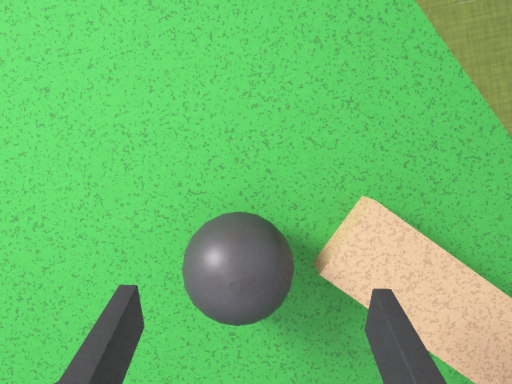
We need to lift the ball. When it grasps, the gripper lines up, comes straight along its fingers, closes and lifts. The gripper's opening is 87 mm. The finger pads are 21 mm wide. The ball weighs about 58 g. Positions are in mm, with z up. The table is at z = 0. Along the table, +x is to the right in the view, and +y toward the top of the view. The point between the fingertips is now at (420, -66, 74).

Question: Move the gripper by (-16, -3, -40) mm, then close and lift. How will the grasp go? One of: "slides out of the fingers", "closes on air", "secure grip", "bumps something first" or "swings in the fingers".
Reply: secure grip

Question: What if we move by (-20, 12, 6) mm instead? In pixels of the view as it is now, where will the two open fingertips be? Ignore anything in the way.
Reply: (80, 281) and (319, 285)

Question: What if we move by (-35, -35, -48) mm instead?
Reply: (109, 331) and (271, 334)

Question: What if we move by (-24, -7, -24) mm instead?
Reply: (107, 298) and (297, 301)

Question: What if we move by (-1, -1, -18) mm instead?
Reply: (153, 292) and (352, 295)

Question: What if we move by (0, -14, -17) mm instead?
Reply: (155, 320) and (354, 323)

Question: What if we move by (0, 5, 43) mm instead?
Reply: (83, 360) and (424, 366)

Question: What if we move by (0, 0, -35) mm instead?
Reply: (166, 275) and (344, 278)
